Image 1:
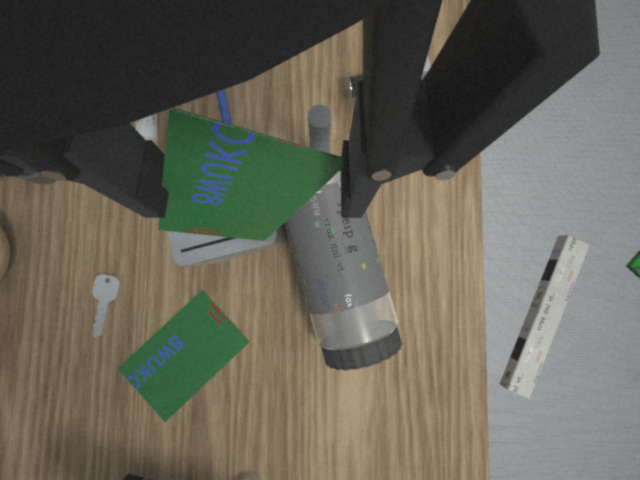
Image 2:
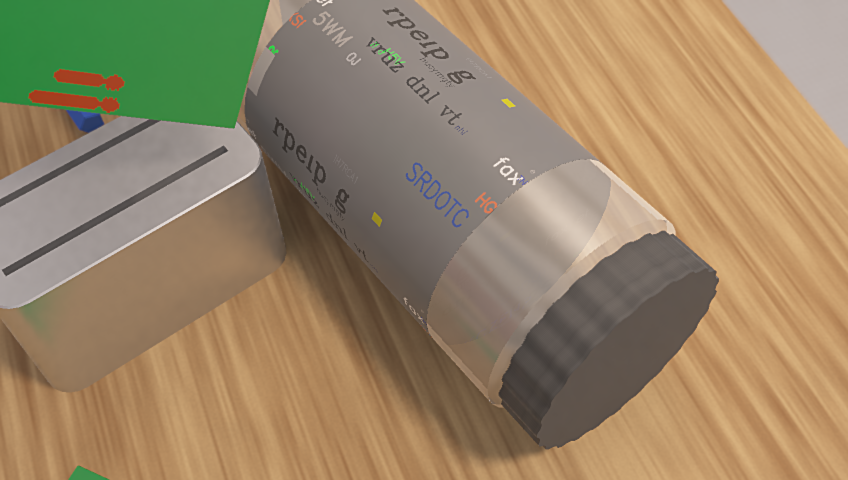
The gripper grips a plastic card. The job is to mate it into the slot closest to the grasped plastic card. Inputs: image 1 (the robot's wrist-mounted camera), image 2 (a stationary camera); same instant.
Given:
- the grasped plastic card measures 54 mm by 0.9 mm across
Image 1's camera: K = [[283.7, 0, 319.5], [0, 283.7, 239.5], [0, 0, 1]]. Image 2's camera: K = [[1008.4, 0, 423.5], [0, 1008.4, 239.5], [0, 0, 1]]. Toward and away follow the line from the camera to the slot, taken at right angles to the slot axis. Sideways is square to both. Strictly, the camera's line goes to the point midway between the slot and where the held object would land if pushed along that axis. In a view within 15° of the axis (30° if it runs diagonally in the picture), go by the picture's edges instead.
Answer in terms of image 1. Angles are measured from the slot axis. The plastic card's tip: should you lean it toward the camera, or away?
toward

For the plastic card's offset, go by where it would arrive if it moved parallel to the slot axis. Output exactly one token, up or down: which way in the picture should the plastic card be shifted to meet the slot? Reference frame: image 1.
down

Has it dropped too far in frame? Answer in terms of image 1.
No

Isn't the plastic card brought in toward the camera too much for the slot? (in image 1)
Yes

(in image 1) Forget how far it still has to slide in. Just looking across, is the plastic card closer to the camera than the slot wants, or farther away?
closer

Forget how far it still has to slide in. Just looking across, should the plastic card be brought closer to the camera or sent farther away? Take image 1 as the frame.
farther away

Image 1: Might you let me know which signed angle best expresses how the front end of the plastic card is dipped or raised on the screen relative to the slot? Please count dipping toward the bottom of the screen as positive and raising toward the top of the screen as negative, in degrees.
+21°

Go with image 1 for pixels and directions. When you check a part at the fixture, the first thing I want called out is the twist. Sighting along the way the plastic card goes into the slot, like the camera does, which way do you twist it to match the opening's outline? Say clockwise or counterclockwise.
counterclockwise

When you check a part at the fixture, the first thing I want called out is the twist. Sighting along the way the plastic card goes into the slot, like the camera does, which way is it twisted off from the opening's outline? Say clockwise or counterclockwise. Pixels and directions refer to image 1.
clockwise
